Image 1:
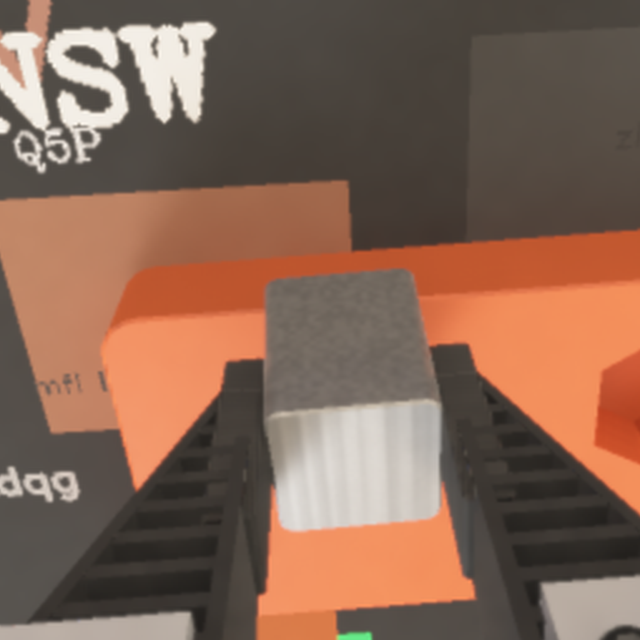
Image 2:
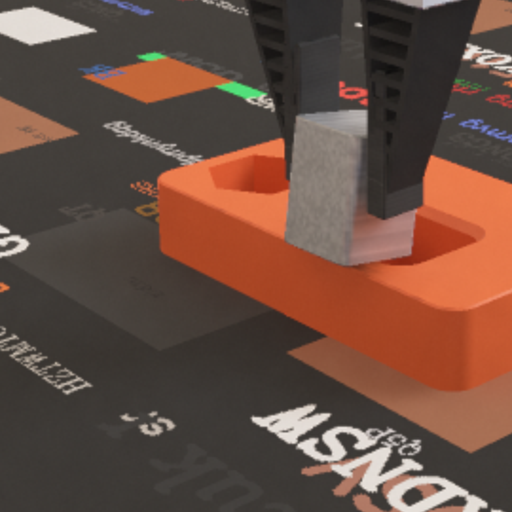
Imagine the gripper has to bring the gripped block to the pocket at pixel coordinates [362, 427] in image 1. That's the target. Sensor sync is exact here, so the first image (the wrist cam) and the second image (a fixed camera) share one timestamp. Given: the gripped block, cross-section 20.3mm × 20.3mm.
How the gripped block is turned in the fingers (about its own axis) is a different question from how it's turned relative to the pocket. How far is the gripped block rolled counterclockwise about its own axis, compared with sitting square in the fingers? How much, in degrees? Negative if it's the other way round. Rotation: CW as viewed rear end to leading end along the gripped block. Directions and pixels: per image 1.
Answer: 0
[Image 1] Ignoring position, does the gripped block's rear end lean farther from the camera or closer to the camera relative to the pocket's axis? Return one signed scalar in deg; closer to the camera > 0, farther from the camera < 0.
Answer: -9
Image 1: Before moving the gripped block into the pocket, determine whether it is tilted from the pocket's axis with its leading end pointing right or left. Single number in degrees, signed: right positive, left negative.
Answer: -1
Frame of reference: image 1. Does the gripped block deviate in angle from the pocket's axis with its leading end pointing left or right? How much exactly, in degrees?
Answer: 1° left
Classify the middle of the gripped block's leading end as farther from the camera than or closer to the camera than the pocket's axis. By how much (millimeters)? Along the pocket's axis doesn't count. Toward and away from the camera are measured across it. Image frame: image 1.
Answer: 17.7 mm closer
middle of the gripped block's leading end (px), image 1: (343, 332)
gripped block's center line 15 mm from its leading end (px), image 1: (350, 402)
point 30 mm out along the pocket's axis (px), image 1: (375, 561)
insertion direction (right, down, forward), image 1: [-0.05, -0.55, 0.83]
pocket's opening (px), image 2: (402, 231)
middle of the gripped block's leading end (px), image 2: (347, 248)
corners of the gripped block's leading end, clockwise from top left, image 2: (279, 240), (350, 230), (415, 255), (343, 268)
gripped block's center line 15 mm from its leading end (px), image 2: (354, 179)
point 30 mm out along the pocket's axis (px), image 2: (403, 101)
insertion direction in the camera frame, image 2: [0.00, 0.95, 0.32]
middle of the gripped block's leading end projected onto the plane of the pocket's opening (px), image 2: (347, 256)
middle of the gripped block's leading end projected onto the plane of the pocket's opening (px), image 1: (342, 326)
